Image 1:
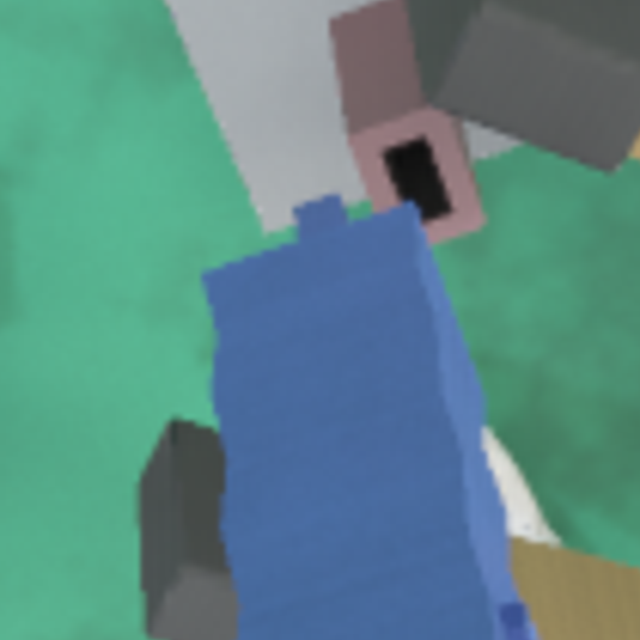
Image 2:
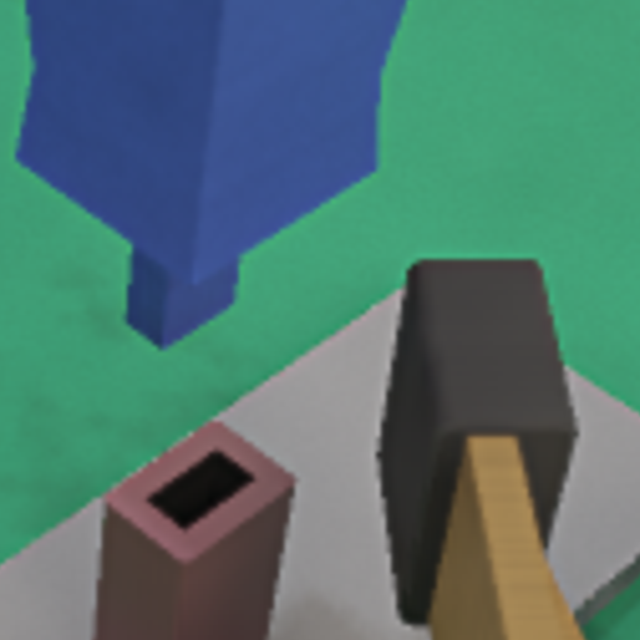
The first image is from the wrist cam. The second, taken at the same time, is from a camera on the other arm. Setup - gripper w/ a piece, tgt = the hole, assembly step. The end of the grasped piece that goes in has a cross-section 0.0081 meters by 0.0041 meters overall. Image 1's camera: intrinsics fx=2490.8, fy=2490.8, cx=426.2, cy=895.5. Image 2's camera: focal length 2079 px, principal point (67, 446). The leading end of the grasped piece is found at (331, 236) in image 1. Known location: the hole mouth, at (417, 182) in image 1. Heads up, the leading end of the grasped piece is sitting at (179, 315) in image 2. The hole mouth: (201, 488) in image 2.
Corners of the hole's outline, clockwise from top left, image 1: (379, 151), (426, 134), (454, 212), (408, 228)
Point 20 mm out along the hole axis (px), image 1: (442, 308)
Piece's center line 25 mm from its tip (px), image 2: (210, 47)
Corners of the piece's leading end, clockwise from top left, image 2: (126, 324), (196, 280), (232, 306), (162, 351)
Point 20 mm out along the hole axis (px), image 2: (226, 299)
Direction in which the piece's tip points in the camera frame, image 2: [-0.04, 0.69, 0.73]
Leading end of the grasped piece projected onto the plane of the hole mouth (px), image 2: (168, 411)
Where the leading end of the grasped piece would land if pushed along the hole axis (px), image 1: (321, 171)
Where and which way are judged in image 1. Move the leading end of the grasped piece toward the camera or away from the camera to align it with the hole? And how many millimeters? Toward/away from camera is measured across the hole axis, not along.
Away, 3 mm
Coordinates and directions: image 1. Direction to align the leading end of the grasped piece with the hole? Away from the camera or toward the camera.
Away
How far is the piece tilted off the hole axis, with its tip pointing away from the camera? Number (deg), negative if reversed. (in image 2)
0
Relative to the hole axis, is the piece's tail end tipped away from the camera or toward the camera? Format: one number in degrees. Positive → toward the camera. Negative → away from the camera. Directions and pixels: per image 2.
0
